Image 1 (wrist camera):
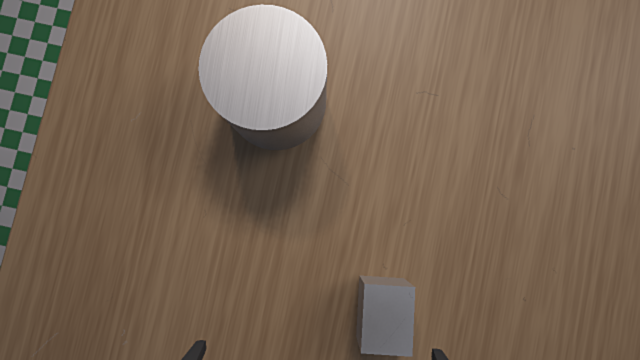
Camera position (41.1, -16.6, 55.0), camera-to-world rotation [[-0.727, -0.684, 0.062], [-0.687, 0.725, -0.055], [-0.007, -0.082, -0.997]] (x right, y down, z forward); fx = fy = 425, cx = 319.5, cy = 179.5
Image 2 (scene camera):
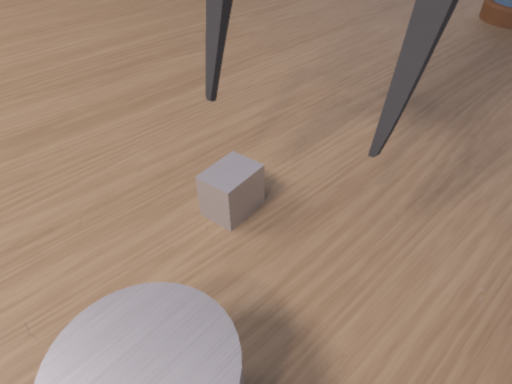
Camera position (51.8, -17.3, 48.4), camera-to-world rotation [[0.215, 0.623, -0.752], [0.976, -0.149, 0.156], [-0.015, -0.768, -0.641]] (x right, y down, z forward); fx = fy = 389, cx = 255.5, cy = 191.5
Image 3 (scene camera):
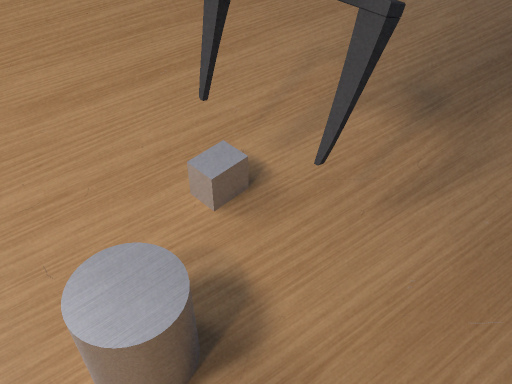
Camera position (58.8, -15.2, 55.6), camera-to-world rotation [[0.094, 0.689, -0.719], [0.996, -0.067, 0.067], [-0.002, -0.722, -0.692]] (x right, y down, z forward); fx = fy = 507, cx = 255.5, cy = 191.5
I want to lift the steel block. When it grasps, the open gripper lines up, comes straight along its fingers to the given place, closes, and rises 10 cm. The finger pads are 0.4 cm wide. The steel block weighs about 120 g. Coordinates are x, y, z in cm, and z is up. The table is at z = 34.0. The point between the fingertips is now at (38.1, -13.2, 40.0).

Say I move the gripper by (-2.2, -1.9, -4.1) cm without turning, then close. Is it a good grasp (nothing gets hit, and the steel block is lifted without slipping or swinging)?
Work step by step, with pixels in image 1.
Open fingertips: (297, 318) and (473, 325)
Their height above the table: 1.9 cm
Way in: clear.
The fingers overlap it by 0.7 cm from their tips.
Width at the pads: 2.1 cm
Once gripped, the pads press on it head-on.
Weight: about 120 g
Center of mass: (383, 313)
The pads can hold that.
Answer: Yes

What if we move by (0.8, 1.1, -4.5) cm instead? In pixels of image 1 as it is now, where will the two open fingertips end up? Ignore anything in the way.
(202, 320) and (375, 326)

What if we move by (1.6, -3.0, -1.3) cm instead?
(240, 244) and (444, 251)

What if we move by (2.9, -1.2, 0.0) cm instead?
(170, 259) and (391, 267)

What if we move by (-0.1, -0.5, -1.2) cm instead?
(226, 326) and (434, 333)

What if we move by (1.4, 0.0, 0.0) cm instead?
(178, 316) and (402, 324)

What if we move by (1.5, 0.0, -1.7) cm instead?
(191, 304) and (392, 311)

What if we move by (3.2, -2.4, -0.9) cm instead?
(196, 229) and (404, 236)
